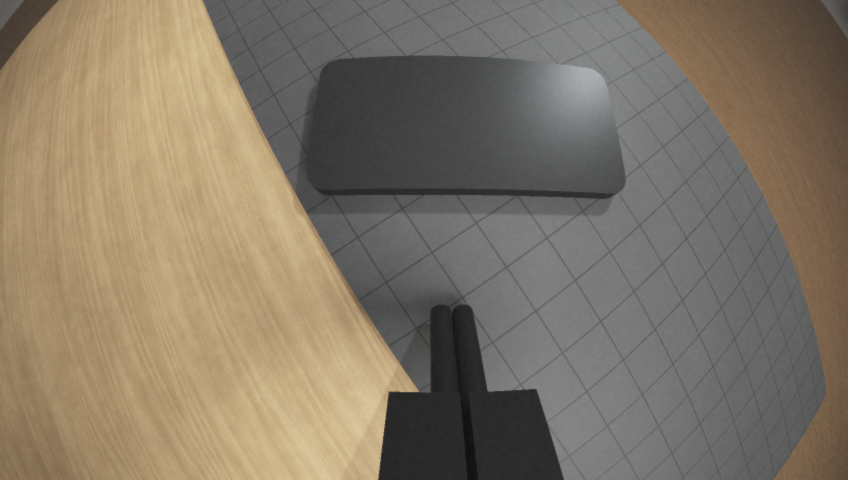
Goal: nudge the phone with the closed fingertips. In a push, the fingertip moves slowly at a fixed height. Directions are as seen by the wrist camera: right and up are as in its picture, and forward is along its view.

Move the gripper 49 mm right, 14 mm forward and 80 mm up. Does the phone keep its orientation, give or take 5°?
No.
